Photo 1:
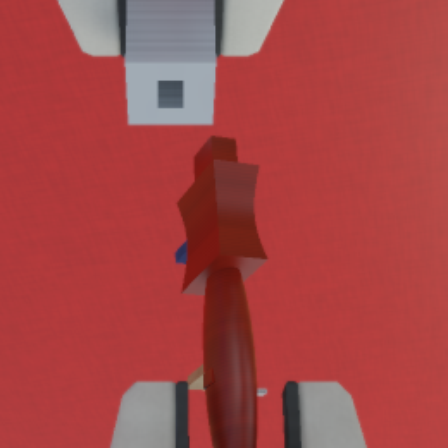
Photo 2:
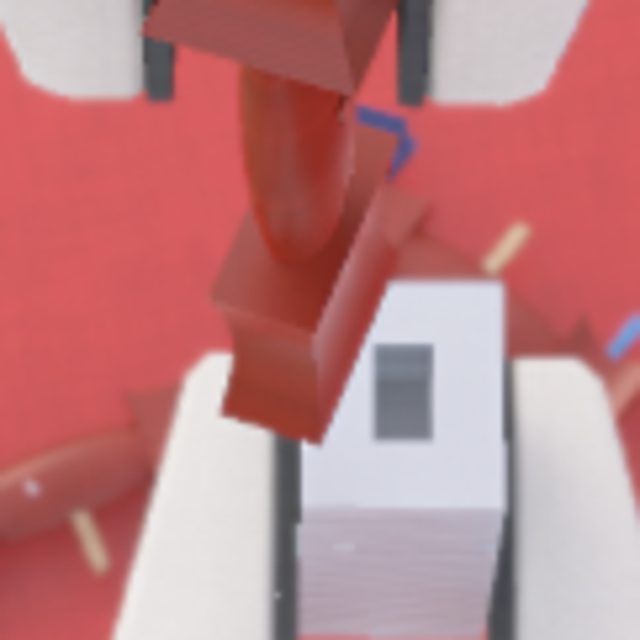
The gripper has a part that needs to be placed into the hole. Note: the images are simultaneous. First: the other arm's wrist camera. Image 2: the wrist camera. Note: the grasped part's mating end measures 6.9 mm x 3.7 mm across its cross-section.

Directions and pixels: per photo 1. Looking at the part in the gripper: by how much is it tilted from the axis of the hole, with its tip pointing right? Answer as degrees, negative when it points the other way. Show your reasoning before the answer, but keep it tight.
Tip at [214, 147]
30 mm back along its center line: [228, 357]
If it were straight, that would be at [219, 350]
The difference has a component of 9.3 px right
At about 7.99 px/mm, that's 9.3 / 7.99 = 1.2 mm
Its tail end leans asin(1.2 / 30) = 2° that way, so its tip points left
Answer: -2
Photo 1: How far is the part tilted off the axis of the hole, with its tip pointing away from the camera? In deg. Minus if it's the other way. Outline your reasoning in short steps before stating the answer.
If it were straight, the part would be seen about 58° from end-on
It's seen about 63° from end-on
Its tail end leans 63 - 58 = 5° farther from the camera, so its tip points closer to the camera
Answer: -5
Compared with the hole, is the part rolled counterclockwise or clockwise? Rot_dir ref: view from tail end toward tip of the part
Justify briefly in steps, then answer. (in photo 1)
Across its tip, its midline runs from [201, 145] to [226, 149]
Matched to the hole, that would run from [201, 148] to [227, 147]
So it's rolled about 20° clockwise
Answer: clockwise
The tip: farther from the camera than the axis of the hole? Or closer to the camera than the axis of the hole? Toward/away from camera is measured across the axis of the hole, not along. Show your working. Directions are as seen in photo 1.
Photo 1: tip at [214, 147], hole at [170, 94]
Photo 2: tip at [312, 382], hole at [403, 392]
Let g be the gap along the axis, d the offset away from photo 1's camera, and s the offset to the right in photo 1
s ≈ 6.2 mm
In photo 1 it looks 7.4 mm out along the axis: 0.82 g + 0.57 d - 0.01 s = 7.4
In photo 2 it looks 0.1 mm out along the axis: 0.42 g + 0.9 d - 0.1 s = 0.1
Solving: g = 12.6 mm, d = -5.1 mm
Answer: closer
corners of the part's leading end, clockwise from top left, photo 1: [210, 134], [235, 138], [217, 159], [193, 156]
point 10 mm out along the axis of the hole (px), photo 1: [170, 150]
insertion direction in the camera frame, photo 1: [0.00, -0.80, 0.59]
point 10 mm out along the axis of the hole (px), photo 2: [409, 326]
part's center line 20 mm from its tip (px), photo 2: [304, 208]
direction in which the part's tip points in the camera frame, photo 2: [0.03, 0.55, 0.84]
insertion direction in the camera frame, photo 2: [-0.01, 0.48, 0.88]
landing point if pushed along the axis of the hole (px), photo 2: [309, 465]
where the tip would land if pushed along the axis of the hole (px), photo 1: [212, 73]
